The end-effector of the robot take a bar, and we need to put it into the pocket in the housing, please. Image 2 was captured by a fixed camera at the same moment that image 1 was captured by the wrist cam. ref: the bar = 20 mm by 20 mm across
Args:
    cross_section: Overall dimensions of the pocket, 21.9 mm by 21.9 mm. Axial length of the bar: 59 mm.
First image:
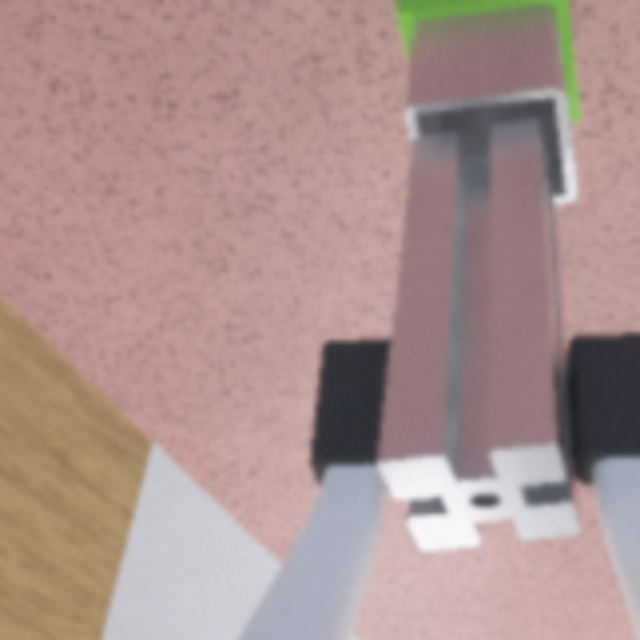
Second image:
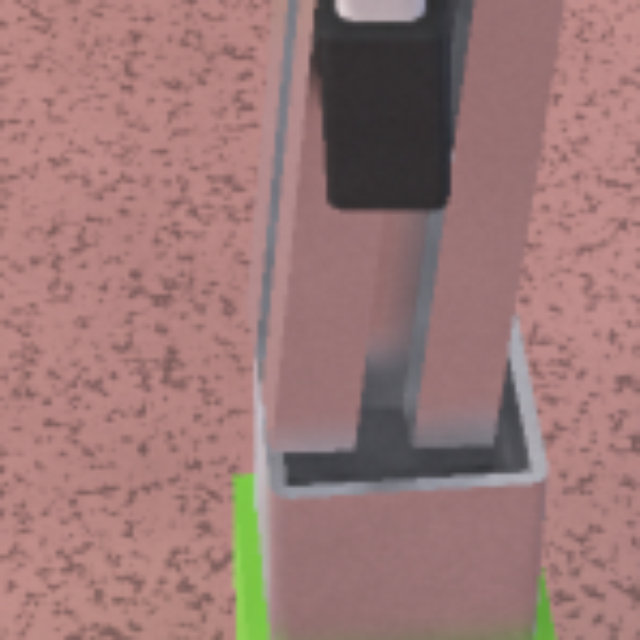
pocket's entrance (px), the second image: (398, 397)
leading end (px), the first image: (487, 176)
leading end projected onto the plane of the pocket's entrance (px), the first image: (487, 169)
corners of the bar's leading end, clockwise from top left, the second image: (246, 308), (457, 303), (493, 445), (271, 453)
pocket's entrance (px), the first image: (494, 156)

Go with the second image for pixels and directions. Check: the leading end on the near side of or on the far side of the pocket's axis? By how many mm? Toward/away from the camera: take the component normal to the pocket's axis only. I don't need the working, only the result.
far side, 1.2 mm
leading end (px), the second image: (367, 375)

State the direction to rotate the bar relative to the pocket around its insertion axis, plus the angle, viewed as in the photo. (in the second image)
clockwise, 3°

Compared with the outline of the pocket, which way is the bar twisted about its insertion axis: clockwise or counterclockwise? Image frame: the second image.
It's twisted counterclockwise.

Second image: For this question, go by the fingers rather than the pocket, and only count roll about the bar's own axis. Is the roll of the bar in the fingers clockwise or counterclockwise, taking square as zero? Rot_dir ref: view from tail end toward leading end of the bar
counterclockwise
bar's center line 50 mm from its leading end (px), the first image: (485, 433)
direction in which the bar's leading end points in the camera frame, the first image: [-0.01, -0.70, 0.71]
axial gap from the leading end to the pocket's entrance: 1.5 mm
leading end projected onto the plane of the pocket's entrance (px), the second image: (367, 388)

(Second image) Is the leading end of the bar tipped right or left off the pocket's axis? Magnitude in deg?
left, 4°

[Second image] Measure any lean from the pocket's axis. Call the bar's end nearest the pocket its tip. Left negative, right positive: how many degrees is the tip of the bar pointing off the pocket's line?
-4°
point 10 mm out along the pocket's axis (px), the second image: (400, 315)
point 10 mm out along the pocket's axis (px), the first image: (495, 200)
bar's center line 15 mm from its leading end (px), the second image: (383, 250)
